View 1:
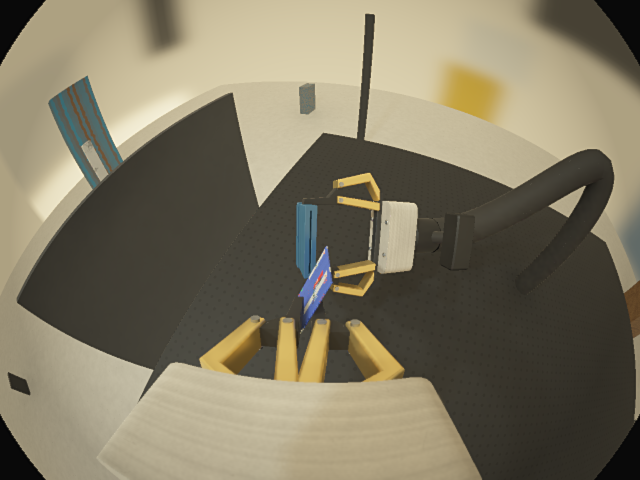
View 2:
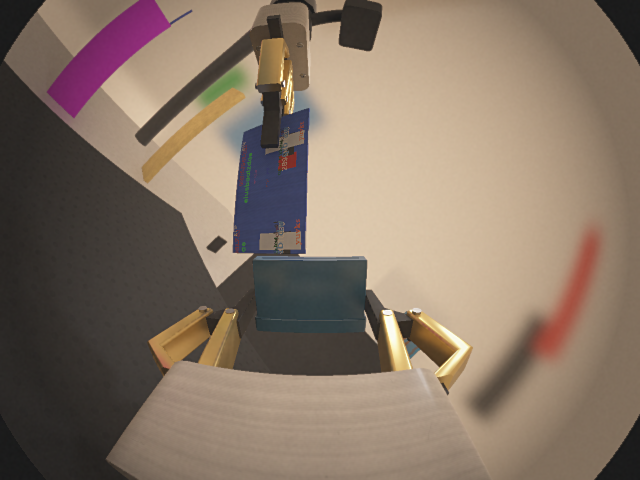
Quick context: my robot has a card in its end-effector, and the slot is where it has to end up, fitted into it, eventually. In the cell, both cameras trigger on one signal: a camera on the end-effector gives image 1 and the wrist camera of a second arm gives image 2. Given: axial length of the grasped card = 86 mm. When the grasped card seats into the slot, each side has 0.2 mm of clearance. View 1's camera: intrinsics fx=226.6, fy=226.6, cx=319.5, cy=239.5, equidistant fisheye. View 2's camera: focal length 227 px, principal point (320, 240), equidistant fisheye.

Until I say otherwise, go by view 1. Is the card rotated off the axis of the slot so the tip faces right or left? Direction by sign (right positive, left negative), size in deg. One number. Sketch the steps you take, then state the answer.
Tip at (311, 272)
50 mm back along its center line: (308, 296)
If it were straight, that would be at (326, 297)
The difference has a component of 17.0 px left
At about 1.5 px/mm, that's 17.0 / 1.5 = 11.3 mm
Its tail end leans asin(11.3 / 50) = 13° that way, so its tip points right
So: 13
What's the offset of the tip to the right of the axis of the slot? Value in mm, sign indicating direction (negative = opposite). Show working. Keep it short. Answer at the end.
Tip at (311, 272), slot at (310, 243)
Gap along the axis ≈ 2.7 mm
Pushed straight in, it lands at (311, 271)
Its miss has a component of 0.3 px right
Scale that way ≈ 1.15 px/mm
Offset = 0.3 / 1.15 = 0.3 mm
So: 0.3
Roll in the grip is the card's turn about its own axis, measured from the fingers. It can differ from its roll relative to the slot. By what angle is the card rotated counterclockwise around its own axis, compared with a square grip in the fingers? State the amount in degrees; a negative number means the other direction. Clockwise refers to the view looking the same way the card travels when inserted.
-27
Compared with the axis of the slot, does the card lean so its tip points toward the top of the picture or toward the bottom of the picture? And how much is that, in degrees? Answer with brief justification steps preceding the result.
Tip at (311, 272)
50 mm back along its center line: (308, 296)
If it were straight, that would be at (326, 297)
The difference has a component of 1.2 px toward the top of the picture
At about 1.36 px/mm, that's 1.2 / 1.36 = 0.9 mm
Its tail end leans asin(0.9 / 50) = 1° that way, so its tip points toward the bottom of the picture
So: Down, 1 degree
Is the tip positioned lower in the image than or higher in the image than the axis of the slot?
Lower
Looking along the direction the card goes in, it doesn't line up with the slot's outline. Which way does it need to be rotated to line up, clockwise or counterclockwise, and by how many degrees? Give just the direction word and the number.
counterclockwise 27
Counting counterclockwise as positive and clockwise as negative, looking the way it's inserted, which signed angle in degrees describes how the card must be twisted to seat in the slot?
27°
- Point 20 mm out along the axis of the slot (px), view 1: (315, 248)
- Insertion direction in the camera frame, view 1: [-0.22, -0.19, 0.96]
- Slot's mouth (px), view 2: (309, 258)
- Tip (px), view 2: (264, 253)
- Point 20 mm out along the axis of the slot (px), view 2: (309, 222)
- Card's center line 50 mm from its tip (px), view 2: (268, 169)
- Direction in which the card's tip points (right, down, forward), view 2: [-0.01, 1.00, -0.08]
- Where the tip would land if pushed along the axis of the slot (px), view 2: (264, 258)
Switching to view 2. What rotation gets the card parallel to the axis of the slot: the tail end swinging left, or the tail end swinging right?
Left
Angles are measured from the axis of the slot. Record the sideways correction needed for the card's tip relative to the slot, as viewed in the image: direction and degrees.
Right, 3°
